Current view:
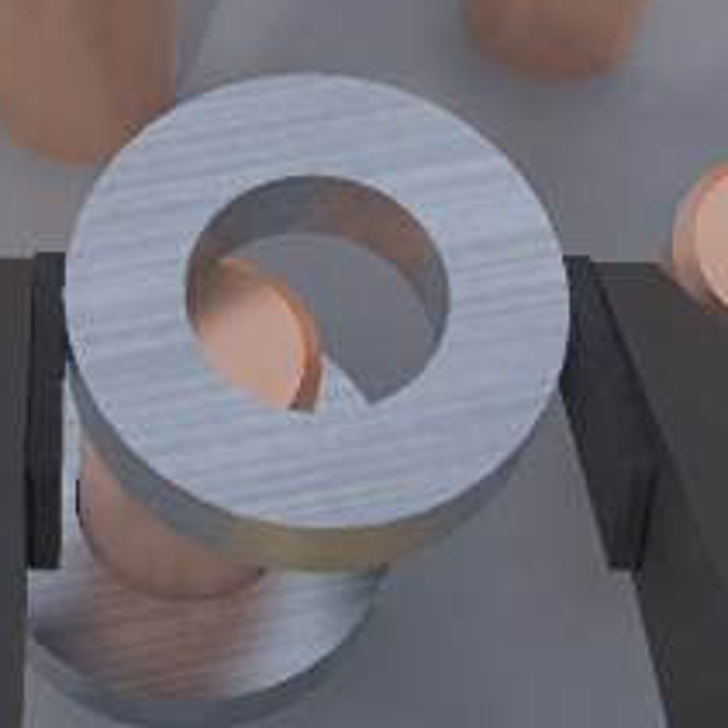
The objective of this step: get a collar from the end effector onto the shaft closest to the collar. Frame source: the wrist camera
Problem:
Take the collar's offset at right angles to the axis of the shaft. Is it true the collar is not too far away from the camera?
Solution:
No

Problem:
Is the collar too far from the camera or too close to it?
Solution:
Too far from the camera, by 2 mm.

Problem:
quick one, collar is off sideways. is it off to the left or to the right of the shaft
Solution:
to the right

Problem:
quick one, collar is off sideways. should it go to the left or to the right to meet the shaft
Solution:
to the left

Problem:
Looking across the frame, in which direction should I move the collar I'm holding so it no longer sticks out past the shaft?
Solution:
To the left.
